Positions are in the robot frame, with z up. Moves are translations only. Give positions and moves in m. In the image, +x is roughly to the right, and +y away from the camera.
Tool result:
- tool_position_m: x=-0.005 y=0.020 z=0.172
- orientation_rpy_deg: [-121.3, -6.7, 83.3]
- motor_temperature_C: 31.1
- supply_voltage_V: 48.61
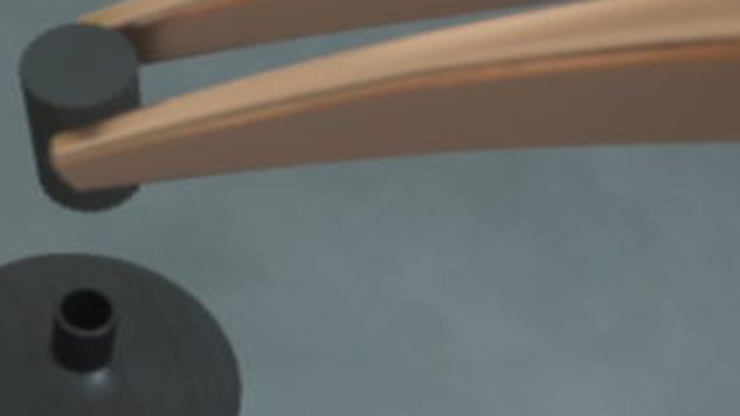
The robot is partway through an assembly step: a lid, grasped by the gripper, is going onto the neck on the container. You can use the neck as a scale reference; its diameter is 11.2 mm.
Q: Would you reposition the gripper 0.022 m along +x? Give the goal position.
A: x=0.017 y=0.020 z=0.172
